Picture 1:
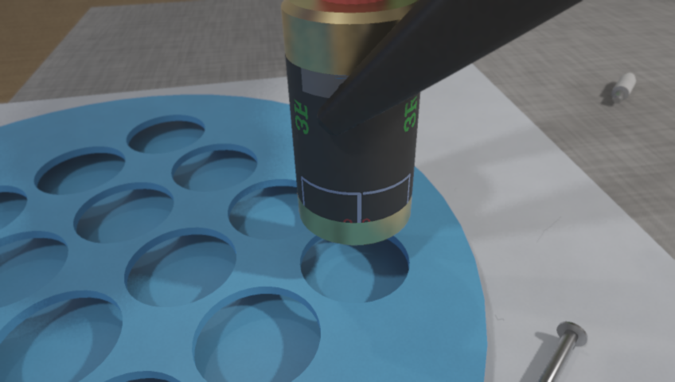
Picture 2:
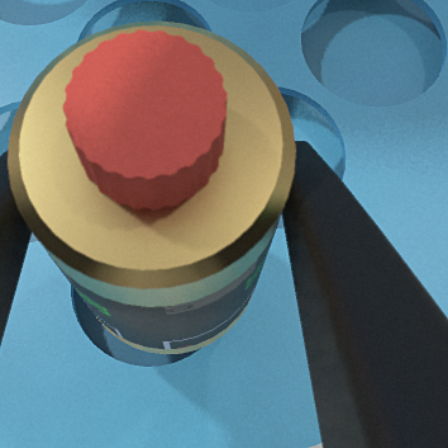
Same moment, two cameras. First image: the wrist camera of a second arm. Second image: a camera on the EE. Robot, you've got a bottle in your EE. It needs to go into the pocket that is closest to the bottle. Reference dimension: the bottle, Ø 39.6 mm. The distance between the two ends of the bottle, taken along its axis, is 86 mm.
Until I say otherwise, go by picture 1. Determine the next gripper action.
Move the bottle 5.9 mm toward the camera. Then slide it straight in.
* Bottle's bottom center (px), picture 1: (354, 212)
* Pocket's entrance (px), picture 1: (354, 260)
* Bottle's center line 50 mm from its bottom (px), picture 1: (354, 79)
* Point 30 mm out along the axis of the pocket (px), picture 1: (354, 196)
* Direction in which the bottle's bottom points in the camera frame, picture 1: [0.02, 0.81, 0.58]
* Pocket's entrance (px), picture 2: (151, 282)
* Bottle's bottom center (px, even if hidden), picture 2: (169, 265)
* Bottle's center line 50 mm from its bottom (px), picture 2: (159, 196)
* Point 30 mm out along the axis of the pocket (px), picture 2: (138, 253)
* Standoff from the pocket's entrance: 18.3 mm
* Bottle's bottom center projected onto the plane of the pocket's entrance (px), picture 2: (174, 281)
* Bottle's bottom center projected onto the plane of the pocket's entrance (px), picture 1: (354, 248)
